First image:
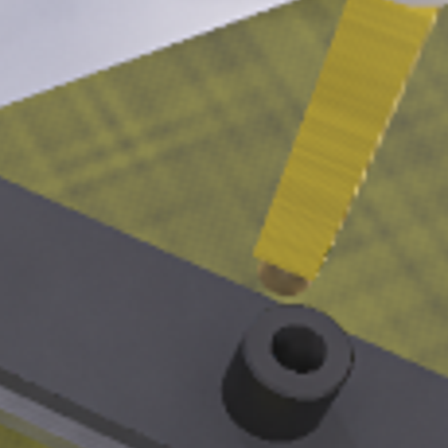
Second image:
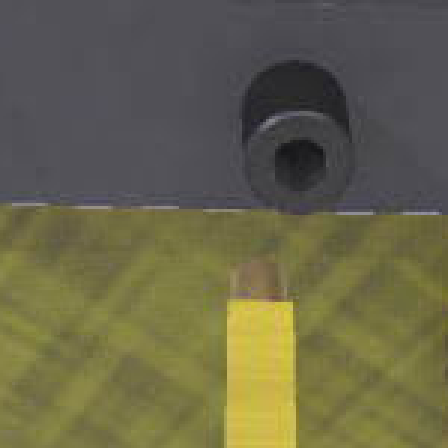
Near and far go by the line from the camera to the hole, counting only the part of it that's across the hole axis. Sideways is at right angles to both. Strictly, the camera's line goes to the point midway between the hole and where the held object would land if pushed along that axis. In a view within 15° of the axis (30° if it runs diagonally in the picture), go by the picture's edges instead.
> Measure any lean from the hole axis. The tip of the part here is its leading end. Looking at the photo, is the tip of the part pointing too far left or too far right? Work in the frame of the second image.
It's pointing too far right.
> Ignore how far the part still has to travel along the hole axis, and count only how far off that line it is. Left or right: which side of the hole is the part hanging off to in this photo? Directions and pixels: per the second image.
left
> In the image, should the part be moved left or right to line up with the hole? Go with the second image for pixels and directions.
Right
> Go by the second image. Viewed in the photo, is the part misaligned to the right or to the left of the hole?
Left
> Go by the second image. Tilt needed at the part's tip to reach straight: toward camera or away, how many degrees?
Away, 5°
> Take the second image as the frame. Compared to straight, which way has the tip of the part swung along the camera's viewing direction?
Toward the camera
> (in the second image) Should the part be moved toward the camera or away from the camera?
toward the camera
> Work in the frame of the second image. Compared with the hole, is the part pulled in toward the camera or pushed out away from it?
Pushed out
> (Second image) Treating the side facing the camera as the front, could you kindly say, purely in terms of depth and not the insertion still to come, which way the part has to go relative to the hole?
Toward the front
